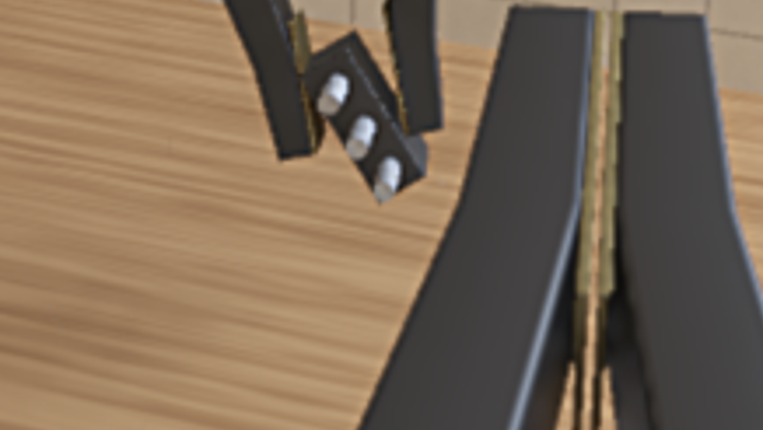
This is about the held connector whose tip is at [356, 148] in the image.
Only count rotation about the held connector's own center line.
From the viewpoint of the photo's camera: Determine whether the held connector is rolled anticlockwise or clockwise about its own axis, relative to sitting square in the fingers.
anticlockwise
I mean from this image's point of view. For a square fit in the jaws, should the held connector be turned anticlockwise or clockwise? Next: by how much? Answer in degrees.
clockwise, 21°
